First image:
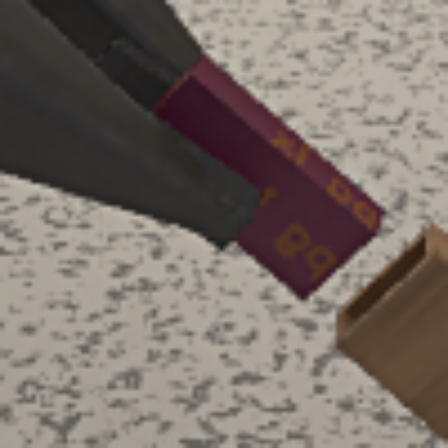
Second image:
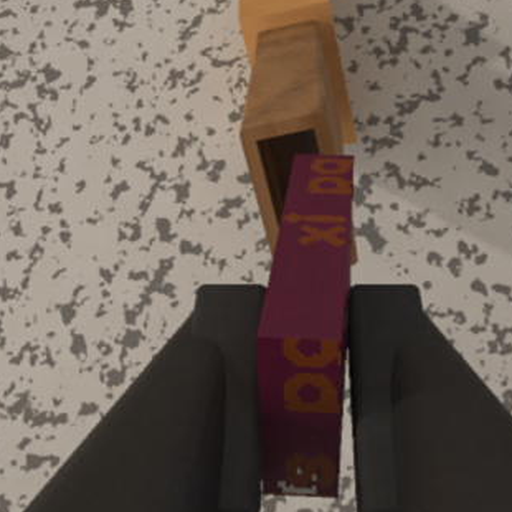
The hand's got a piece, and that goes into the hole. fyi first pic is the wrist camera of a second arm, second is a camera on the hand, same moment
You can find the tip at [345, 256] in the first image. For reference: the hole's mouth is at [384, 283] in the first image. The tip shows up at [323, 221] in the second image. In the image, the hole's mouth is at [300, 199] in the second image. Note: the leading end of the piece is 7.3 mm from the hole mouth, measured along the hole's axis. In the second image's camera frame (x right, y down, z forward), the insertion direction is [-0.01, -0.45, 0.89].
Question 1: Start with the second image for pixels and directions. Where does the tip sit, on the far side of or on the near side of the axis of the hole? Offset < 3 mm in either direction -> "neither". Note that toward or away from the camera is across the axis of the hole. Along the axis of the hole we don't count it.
neither
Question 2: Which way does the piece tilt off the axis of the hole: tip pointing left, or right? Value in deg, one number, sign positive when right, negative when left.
4.8
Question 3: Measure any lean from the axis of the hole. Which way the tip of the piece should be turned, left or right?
It should be turned to the left.
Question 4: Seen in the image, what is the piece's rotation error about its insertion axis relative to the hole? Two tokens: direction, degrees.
clockwise 12.4
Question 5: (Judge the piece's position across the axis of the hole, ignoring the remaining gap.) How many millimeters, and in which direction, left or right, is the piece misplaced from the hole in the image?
2.4 mm, right
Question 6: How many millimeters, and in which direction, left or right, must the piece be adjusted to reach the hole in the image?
2.4 mm, left
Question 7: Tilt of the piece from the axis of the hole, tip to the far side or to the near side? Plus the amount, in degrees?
3.5° to the near side
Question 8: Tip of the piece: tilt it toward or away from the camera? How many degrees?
Away, 3.5°
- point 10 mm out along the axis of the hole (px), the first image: [329, 235]
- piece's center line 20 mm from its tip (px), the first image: [229, 156]
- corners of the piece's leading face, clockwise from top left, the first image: [314, 277], [386, 211], [376, 235], [303, 302]
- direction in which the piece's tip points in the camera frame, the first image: [0.74, 0.67, 0.11]
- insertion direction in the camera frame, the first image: [0.71, 0.67, 0.21]
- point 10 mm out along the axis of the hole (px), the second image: [300, 238]
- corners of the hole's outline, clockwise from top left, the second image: [255, 140], [314, 128], [342, 254], [288, 265]
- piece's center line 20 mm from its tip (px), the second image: [310, 332]
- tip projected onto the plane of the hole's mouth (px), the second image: [322, 194]
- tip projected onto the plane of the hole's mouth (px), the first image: [385, 292]
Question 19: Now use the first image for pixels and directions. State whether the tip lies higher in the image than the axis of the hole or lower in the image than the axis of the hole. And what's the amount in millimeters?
0.8 mm lower
